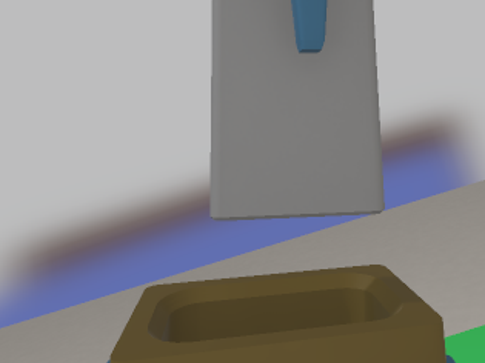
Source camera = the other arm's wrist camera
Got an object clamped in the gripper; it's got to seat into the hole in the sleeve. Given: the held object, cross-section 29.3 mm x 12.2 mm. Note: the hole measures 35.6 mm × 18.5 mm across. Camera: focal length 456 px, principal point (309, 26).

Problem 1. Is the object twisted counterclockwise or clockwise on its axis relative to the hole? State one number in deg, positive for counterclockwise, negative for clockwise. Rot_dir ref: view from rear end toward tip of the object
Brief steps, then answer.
Across its tip, its midline runs from (217, 214) to (376, 207)
Matched to the hole, that would run from (216, 216) to (373, 205)
So it's rolled about 7° clockwise
=> -7
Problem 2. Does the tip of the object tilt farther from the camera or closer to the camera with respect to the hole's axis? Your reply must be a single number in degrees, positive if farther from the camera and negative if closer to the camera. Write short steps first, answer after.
Tip at (297, 210)
30 mm back along its center line: (293, 42)
If it were straight, that would be at (292, 42)
The difference has a component of 0.7 px closer to the camera
At about 0.93 px/mm, that's 0.7 / 0.93 = 0.8 mm
Its rear end leans asin(0.8 / 30) = 2° that way, so its tip points farther from the camera
=> 2
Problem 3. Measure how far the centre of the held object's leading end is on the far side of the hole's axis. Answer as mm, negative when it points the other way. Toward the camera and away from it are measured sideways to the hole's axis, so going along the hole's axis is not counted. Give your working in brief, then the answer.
Tip at (297, 210), hole at (277, 301)
Gap along the axis ≈ 13.8 mm
Pushed straight in, it lands at (300, 296)
Its miss has a component of 3.7 px farther from the camera
Scale that way ≈ 2.24 px/mm
Offset = 3.7 / 2.24 = 1.7 mm
=> 1.7
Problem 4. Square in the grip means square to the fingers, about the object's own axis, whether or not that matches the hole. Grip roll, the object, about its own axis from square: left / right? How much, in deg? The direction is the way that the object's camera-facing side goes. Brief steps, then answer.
Across its tip, its midline runs from (217, 214) to (376, 207)
Square in the fingers, that would run from (216, 216) to (373, 205)
So it's rolled about 6° left
=> 6° left
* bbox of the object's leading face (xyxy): [212, 201, 382, 221]
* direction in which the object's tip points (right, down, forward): [0.03, 0.98, -0.18]
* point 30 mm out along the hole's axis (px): (273, 117)
